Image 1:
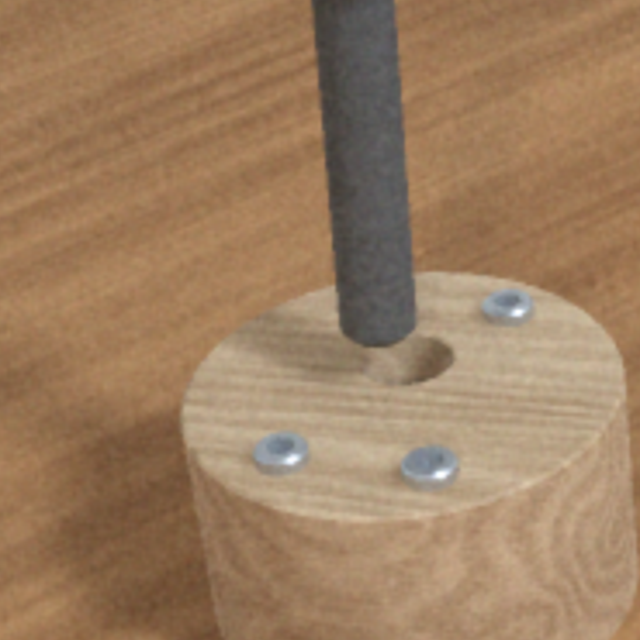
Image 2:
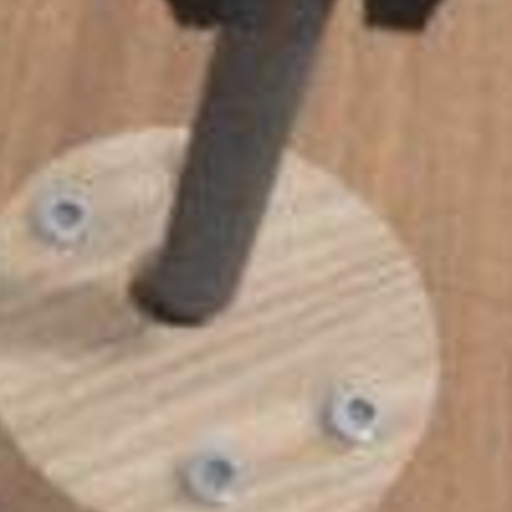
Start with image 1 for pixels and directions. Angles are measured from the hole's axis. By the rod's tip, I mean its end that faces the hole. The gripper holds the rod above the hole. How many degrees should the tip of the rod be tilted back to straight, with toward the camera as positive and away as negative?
-3°
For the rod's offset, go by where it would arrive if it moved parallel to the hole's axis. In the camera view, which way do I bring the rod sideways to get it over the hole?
To the right
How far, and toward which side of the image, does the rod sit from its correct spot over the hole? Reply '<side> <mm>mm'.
left 3mm
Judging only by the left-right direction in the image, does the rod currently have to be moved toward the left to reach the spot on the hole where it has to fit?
No
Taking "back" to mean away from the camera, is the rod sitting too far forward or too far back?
too far forward
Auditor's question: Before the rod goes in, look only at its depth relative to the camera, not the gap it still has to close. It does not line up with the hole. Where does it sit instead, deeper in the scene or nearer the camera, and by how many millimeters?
Nearer the camera, 4 mm
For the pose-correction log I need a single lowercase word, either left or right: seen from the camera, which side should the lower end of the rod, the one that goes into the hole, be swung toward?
right
